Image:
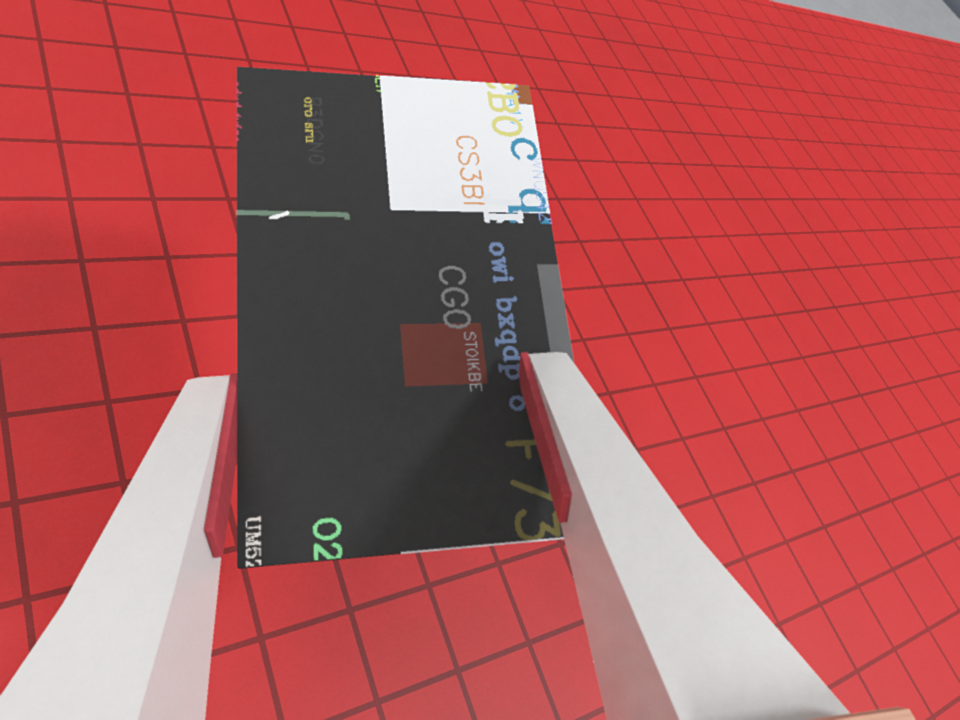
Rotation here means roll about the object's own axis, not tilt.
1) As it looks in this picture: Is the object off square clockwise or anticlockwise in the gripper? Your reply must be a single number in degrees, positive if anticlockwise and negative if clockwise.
-7
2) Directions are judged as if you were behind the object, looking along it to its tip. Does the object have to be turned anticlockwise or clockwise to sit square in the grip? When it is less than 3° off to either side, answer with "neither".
Anticlockwise
